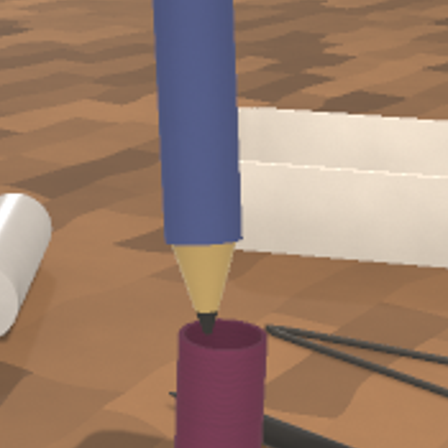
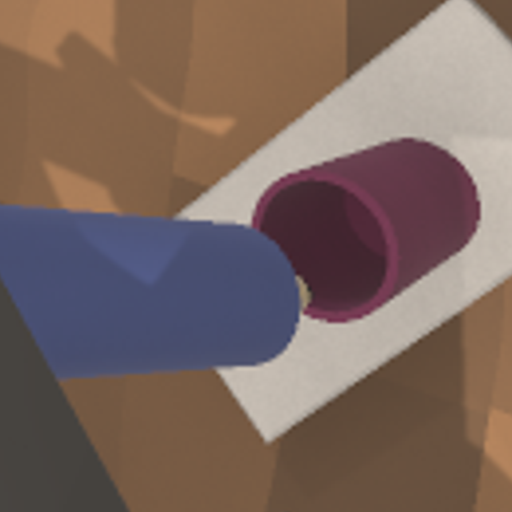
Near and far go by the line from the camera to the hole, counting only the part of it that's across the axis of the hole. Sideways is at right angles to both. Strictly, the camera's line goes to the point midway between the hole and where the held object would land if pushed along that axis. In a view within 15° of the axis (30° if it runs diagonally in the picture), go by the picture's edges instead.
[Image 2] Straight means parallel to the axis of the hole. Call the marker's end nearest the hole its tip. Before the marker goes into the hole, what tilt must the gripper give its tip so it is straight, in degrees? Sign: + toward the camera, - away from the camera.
-1.9°

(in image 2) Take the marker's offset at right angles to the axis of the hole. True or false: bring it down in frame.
False

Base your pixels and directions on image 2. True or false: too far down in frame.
True

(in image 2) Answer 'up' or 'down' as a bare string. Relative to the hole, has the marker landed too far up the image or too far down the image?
down

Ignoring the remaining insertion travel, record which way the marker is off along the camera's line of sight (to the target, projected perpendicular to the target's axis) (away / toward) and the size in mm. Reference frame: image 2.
Away, 4.6 mm

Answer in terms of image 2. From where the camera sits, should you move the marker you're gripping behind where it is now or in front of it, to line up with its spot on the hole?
In front

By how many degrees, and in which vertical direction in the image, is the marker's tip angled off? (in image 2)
11.1° down

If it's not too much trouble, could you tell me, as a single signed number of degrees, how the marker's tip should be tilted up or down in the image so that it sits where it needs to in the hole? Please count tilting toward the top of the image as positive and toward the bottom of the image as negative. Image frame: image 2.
+11.1°

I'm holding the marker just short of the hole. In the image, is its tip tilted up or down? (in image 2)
Down
